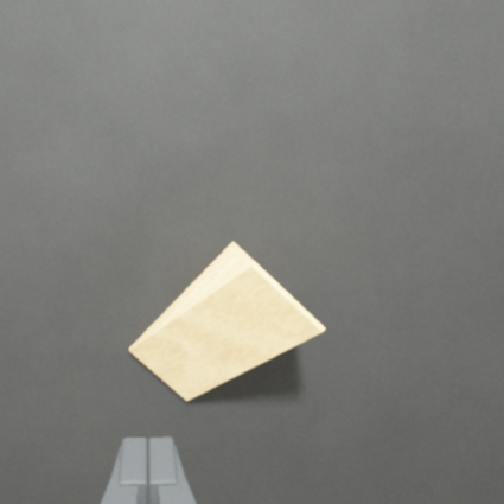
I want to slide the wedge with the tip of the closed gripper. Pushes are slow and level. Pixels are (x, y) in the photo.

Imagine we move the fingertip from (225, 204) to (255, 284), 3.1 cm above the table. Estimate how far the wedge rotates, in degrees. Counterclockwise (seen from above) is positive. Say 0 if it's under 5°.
-15

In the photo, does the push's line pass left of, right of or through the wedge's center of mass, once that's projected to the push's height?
Right of it

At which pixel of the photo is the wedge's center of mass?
(230, 317)

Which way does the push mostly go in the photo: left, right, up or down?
down
